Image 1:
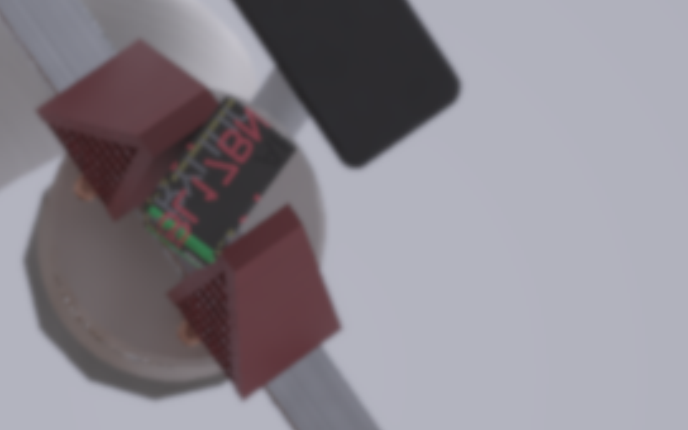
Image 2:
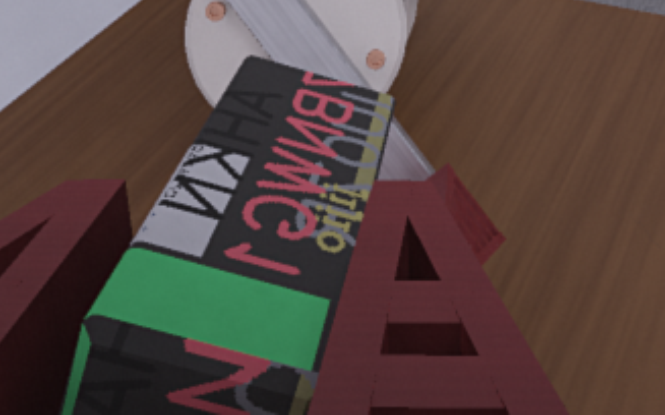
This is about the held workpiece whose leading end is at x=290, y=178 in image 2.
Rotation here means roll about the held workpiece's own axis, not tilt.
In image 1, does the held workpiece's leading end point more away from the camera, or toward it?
toward
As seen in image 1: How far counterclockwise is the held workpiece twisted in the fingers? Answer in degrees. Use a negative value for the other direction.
18
